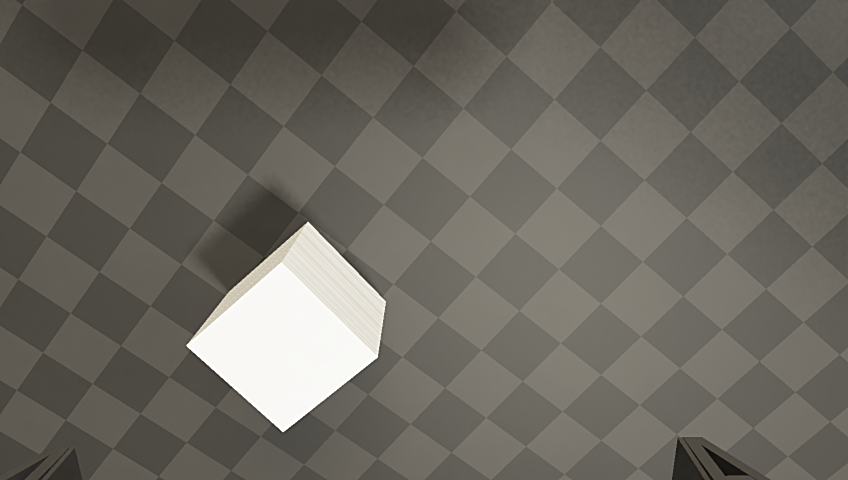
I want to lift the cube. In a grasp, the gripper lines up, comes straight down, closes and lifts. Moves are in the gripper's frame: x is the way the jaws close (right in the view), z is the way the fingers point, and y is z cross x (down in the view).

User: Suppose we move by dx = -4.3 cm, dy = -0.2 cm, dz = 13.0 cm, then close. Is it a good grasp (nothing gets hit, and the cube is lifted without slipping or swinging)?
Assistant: No

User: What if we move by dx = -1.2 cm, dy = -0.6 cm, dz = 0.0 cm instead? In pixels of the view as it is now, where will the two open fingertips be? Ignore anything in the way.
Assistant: (7, 447) and (609, 437)

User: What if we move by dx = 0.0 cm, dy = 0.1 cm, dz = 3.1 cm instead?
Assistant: (155, 383) and (619, 375)

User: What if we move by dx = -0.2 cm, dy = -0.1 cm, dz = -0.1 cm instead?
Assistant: (67, 472) and (663, 462)

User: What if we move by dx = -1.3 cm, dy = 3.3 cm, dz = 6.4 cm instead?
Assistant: (176, 416) and (533, 410)

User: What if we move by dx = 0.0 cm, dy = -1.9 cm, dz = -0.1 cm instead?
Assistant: (56, 383) and (688, 372)

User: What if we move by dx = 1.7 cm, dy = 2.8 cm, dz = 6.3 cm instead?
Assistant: (271, 403) and (635, 397)

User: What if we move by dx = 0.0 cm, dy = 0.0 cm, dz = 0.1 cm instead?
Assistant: (84, 468) and (671, 458)
